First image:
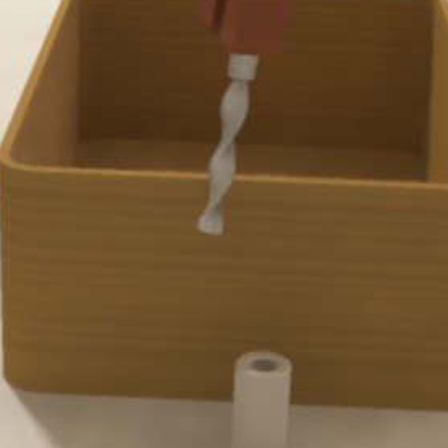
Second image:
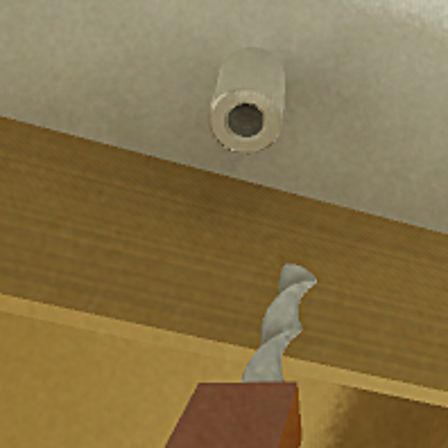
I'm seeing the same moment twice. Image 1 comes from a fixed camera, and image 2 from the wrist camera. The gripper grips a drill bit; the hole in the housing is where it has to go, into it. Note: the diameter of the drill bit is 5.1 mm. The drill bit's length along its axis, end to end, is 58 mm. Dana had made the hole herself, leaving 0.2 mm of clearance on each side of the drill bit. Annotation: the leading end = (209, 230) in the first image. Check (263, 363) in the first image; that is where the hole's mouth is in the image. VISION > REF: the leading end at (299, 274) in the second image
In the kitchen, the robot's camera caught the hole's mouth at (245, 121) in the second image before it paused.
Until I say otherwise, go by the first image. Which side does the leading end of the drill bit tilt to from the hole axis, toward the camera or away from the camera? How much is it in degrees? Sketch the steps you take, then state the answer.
If it were straight, the drill bit would be seen about 66° from end-on
It's seen about 67° from end-on
Its rear end leans 67 - 66 = 1° away from the camera, so its leading end points toward the camera
Answer: Toward, 1°
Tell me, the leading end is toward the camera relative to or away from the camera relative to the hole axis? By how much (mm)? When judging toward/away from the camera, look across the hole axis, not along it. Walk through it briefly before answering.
The first image: leading end at (209, 230), hole at (263, 363)
The second image: leading end at (299, 274), hole at (245, 121)
Let g be the gap along the axis, d the offset away from the first image's camera, and s the offset to the right in the first image
s ≈ -12.0 mm
In the first image it looks 25.6 mm out along the axis: 0.87 g + 0.49 d + 0.01 s = 25.6
In the second image it looks 19.9 mm out along the axis: 0.37 g + 0.92 d - 0.13 s = 19.9
Solving: g = 23.7 mm, d = 10.4 mm
Answer: Away, 10.4 mm
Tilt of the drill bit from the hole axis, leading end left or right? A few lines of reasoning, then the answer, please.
Leading end at (209, 230)
30 mm back along its center line: (238, 88)
If it were straight, that would be at (214, 86)
The difference has a component of 23.3 px right
At about 5.26 px/mm, that's 23.3 / 5.26 = 4.4 mm
Its rear end leans asin(4.4 / 30) = 8° that way, so its leading end points left
Answer: Left
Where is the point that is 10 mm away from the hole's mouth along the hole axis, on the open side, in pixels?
(265, 319)
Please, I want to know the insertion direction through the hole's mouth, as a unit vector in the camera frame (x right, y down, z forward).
[-0.03, 0.90, 0.44]
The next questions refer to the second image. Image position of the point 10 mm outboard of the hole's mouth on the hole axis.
(241, 147)
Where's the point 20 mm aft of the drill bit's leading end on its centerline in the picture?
(274, 351)
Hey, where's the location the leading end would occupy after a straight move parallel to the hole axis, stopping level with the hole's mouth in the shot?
(301, 200)
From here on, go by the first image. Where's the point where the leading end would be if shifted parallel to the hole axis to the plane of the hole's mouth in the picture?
(205, 336)
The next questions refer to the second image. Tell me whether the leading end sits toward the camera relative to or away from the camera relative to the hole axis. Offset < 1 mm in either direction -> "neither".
Away
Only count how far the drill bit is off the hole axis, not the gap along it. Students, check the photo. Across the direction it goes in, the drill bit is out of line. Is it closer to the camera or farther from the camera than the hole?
Farther
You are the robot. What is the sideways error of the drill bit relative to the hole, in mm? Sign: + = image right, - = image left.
+9.5 mm
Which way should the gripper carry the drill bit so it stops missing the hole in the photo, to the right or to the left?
It should carry it to the left.
